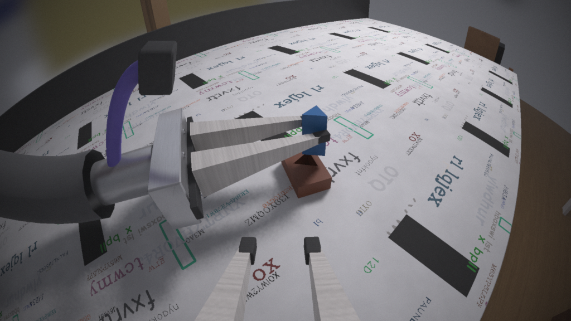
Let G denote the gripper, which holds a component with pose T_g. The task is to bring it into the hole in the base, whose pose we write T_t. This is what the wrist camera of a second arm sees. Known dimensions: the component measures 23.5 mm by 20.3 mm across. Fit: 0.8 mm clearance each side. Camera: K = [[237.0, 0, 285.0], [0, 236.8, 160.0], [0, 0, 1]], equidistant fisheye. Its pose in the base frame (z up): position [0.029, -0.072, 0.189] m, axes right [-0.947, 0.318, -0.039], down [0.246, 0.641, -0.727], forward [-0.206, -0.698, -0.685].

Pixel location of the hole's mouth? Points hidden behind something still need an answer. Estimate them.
(306, 159)

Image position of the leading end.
(314, 151)

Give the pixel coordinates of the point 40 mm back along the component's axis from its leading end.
(315, 118)

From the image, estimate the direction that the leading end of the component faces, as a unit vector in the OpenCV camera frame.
[0.05, 0.76, 0.65]

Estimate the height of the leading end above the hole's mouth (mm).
9.3 mm

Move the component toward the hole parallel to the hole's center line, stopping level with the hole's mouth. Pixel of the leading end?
(313, 157)

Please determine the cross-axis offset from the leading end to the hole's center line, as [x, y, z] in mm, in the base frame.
[8.7, 0.6, 0.0]

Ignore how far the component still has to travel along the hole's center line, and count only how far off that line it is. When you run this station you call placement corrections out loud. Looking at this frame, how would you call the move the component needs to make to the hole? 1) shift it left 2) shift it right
1

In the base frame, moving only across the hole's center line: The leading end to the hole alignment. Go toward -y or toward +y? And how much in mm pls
+y, 0.6 mm

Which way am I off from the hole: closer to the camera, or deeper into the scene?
Deeper into the scene.

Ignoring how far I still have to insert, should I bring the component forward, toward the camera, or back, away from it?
I should bring it forward.

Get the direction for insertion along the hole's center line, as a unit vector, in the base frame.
[0.00, 0.00, -1.00]
